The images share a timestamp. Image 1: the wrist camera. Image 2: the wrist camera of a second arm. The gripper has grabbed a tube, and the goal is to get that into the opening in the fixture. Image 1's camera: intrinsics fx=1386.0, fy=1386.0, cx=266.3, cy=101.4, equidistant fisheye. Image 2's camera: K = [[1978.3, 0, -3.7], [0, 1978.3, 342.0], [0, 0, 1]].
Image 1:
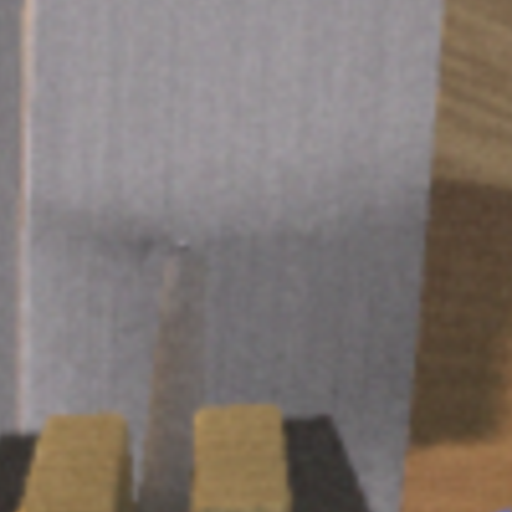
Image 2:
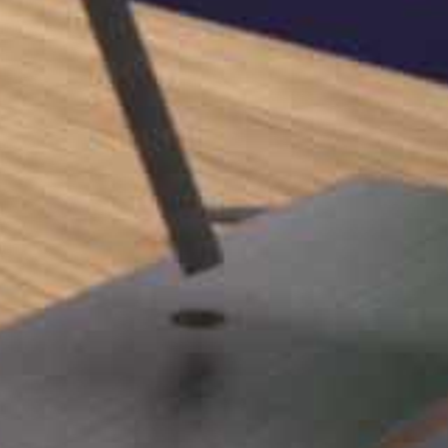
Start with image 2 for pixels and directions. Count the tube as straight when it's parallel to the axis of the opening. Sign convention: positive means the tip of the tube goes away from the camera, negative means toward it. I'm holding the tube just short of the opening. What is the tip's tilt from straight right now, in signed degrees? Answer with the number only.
-10

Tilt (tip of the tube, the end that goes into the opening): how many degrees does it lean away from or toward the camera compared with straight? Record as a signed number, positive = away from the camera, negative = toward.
-10°

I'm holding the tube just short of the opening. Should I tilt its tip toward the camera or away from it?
Away from the camera.

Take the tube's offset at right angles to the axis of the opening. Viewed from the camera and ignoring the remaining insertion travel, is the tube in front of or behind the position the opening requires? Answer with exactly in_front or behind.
behind

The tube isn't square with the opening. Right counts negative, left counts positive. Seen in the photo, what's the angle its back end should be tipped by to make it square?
-21°

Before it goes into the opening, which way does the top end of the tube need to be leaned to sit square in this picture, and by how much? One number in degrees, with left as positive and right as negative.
-21°

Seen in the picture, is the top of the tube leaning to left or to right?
left

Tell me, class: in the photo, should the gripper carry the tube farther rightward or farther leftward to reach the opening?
It should carry it farther leftward.

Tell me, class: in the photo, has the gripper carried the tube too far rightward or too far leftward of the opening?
It has carried it too far rightward.
